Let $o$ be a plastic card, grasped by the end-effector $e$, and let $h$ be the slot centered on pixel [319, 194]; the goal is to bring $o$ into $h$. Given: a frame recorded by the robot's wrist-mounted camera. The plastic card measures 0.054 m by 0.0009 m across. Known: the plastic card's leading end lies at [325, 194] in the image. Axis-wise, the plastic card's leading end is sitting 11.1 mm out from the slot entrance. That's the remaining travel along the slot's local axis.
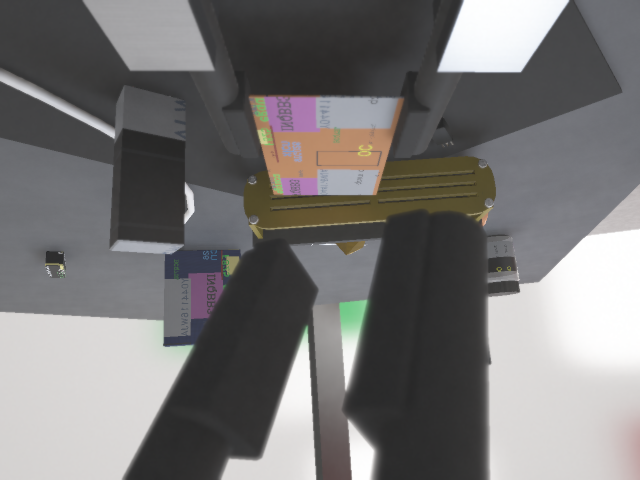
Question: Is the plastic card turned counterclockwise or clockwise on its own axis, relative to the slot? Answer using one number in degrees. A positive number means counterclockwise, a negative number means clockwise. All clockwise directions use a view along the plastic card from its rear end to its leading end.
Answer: -3.8

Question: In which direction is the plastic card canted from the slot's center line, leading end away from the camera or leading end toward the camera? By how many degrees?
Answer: Toward, 3.7°

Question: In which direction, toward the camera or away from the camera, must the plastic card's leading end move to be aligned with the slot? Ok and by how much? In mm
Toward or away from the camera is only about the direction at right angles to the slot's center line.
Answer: Away, 4.2 mm

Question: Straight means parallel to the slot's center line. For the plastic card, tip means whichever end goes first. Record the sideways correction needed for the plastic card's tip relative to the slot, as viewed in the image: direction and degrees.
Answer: Right, 2.2°

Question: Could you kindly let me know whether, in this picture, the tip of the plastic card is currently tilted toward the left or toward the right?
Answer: The tip is tilted toward the left.

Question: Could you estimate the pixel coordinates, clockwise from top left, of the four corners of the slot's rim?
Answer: [272, 196], [366, 189], [367, 192], [272, 198]

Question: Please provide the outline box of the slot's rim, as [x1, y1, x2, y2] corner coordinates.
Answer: [272, 189, 367, 198]

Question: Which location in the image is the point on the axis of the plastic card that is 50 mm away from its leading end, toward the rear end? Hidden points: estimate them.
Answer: [325, 147]

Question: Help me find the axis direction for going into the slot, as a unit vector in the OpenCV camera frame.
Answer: [0.01, 0.24, 0.97]

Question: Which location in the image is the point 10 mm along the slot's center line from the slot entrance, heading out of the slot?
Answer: [318, 188]

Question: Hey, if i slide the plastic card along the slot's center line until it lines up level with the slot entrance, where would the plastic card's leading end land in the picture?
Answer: [325, 200]
